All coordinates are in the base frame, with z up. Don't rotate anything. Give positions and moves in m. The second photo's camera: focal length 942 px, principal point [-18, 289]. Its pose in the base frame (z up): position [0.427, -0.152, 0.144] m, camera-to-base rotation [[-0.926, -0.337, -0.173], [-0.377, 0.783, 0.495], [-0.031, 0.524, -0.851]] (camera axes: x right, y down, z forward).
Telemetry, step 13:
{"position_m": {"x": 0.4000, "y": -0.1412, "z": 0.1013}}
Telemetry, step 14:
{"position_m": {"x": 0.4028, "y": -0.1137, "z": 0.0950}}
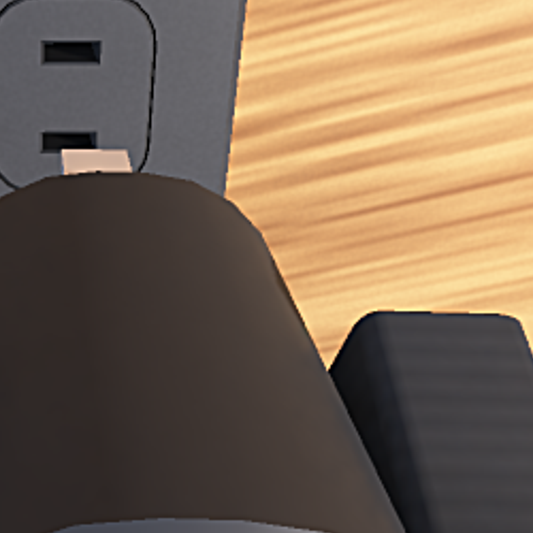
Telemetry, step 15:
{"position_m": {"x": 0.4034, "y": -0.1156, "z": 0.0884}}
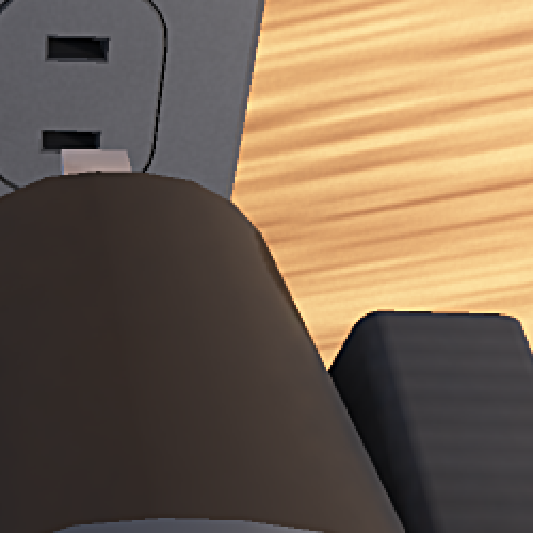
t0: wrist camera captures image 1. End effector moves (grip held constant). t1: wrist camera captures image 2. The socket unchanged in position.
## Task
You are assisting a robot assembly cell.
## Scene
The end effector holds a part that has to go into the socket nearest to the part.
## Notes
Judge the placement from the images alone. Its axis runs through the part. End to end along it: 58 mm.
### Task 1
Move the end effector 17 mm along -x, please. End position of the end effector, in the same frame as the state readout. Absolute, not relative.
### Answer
{"x": 0.3864, "y": -0.1156, "z": 0.0884}
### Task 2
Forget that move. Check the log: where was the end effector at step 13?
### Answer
{"x": 0.4000, "y": -0.1412, "z": 0.1013}
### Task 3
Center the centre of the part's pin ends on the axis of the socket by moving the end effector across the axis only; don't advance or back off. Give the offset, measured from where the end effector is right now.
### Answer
{"x": -0.0001, "y": -0.0002, "z": 0.0000}
